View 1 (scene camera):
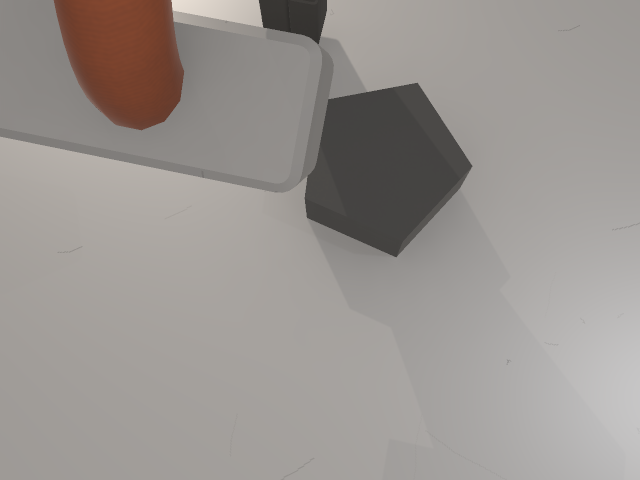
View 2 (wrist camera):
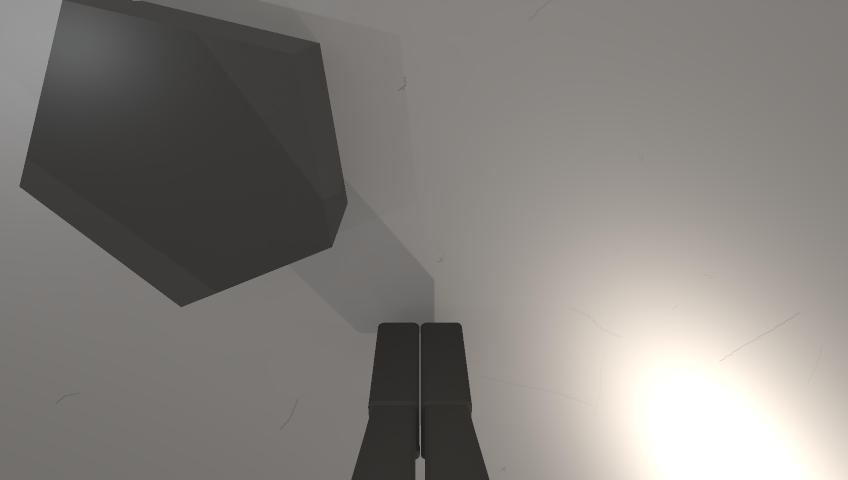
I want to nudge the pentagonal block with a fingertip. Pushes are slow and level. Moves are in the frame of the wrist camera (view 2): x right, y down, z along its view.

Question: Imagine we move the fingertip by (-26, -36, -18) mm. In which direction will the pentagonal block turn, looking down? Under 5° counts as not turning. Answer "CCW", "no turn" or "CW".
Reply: CCW

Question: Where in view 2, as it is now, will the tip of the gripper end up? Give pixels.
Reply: (276, 172)

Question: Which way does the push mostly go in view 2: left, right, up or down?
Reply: up

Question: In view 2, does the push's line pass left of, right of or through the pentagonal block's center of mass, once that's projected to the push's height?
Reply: Right of it

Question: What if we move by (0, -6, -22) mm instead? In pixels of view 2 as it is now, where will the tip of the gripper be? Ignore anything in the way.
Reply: (419, 345)
